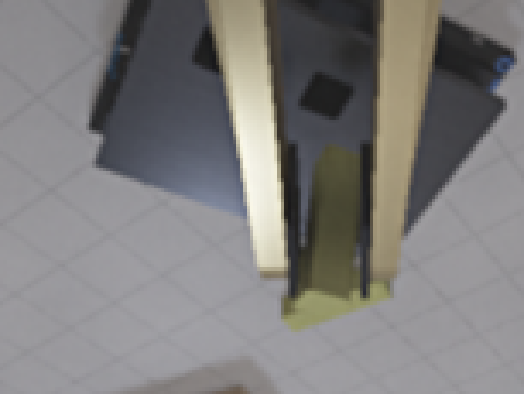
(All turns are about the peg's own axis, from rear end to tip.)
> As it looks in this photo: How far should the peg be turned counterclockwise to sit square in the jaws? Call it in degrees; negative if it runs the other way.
23
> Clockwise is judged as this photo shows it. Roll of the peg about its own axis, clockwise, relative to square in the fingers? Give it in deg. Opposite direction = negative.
23
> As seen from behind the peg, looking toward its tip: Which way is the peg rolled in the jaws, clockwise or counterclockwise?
Clockwise
